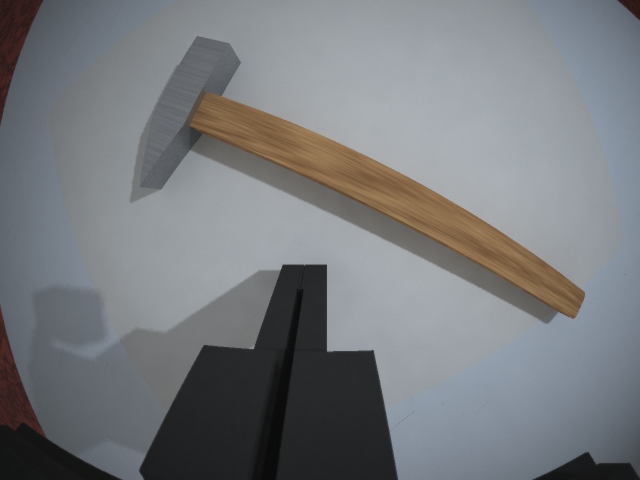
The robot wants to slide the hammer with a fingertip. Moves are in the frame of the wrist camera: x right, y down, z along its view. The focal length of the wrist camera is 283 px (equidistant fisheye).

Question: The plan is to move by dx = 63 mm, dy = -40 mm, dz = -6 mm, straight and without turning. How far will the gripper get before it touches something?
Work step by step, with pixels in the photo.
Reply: Path of the gripper's tip: (305, 286) to (440, 200)
Height above the table: 12 mm to 12 mm
After 39 mm, a finger hits the hammer at (400, 218).
Answer: About 39 mm

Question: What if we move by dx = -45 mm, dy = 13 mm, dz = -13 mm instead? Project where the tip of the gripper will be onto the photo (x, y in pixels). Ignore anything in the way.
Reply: (204, 317)
